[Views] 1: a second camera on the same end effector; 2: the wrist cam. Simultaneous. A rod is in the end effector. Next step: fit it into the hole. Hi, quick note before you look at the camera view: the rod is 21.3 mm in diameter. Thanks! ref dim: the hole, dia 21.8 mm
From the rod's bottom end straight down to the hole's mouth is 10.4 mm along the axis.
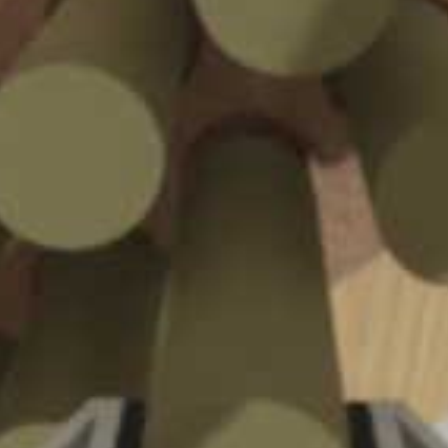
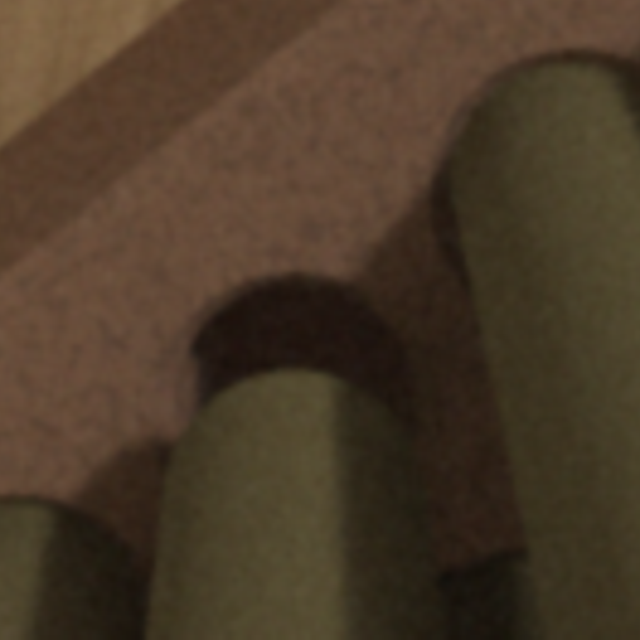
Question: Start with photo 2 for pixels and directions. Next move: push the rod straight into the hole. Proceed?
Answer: Yes. It's lined up and straight, so slide it straight in.
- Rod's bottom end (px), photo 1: (247, 202)
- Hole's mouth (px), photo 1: (246, 179)
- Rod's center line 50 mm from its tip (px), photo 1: (246, 354)
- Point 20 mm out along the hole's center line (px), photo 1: (246, 225)
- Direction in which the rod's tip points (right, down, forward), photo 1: [0.00, -0.49, 0.87]
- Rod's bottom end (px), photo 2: (294, 501)
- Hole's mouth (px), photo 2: (296, 417)
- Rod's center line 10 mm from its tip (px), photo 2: (295, 597)
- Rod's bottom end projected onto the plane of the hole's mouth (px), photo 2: (294, 417)
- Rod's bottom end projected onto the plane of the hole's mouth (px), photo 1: (247, 179)
